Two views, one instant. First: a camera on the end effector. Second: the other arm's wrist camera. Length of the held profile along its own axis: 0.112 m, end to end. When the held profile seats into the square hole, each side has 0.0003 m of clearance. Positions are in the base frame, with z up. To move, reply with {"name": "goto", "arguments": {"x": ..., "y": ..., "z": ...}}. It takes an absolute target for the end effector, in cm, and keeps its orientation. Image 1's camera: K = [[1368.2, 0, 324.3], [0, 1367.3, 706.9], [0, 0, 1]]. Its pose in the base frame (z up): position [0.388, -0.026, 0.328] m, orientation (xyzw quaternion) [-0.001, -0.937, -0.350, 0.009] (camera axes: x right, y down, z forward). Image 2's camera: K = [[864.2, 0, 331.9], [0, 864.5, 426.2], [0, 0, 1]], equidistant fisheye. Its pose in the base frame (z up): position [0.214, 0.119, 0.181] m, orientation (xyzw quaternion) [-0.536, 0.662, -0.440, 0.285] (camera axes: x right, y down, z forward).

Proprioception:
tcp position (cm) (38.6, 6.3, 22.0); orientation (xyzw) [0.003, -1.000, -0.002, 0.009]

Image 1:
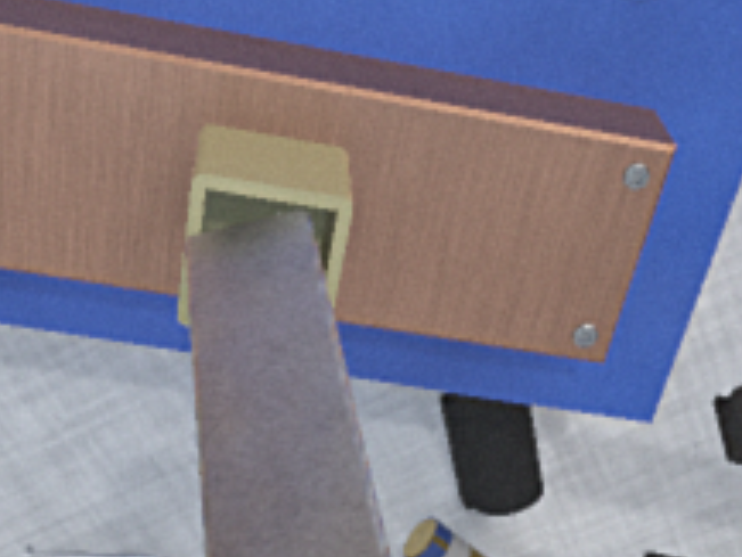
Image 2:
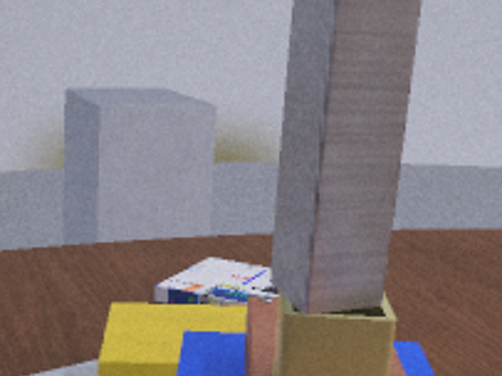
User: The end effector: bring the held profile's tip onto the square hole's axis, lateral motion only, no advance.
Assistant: {"name": "goto", "arguments": {"x": 38.6, "y": 6.1, "z": 22.0}}
